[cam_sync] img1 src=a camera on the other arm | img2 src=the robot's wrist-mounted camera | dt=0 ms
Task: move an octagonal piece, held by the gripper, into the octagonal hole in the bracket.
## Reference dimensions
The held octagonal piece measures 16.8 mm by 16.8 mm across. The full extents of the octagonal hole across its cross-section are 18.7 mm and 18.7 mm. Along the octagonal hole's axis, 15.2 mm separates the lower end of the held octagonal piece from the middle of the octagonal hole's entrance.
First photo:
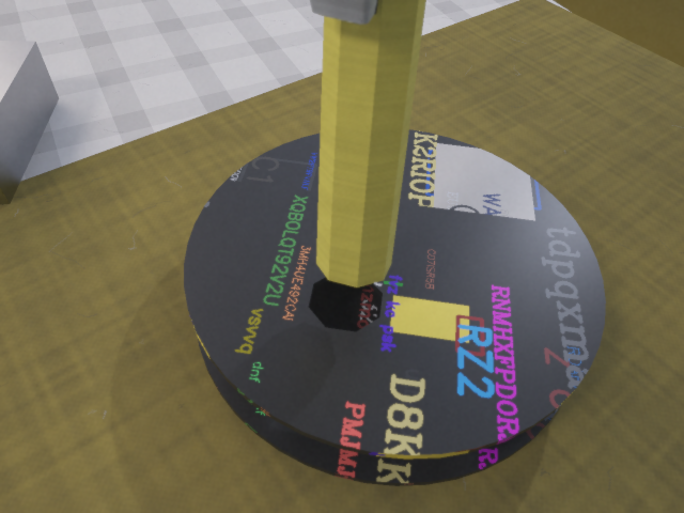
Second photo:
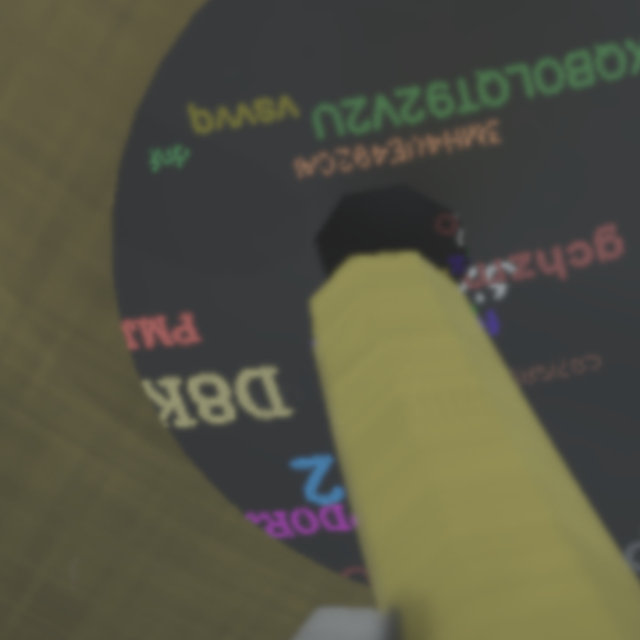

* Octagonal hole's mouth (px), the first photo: (346, 300)
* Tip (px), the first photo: (354, 263)
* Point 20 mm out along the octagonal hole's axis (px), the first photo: (350, 249)
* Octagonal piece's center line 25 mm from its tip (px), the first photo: (361, 169)
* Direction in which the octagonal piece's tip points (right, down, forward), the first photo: [-0.05, 0.80, 0.60]
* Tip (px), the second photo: (387, 321)
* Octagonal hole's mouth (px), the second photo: (392, 254)
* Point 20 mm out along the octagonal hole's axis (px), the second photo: (381, 332)
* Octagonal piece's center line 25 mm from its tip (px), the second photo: (429, 429)
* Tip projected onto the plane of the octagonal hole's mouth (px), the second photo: (394, 263)
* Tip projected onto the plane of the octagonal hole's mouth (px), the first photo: (350, 300)
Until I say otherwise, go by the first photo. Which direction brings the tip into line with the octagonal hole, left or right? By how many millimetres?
Left, 1 mm
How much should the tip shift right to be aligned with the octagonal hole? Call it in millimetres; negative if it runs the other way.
-1
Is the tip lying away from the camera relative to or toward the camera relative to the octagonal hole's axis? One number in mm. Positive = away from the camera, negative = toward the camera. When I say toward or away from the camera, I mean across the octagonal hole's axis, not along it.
0
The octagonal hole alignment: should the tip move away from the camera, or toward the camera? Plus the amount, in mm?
0 mm
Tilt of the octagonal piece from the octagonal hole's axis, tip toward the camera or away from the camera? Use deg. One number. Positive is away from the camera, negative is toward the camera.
-13
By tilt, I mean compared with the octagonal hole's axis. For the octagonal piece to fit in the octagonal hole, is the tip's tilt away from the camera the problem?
No
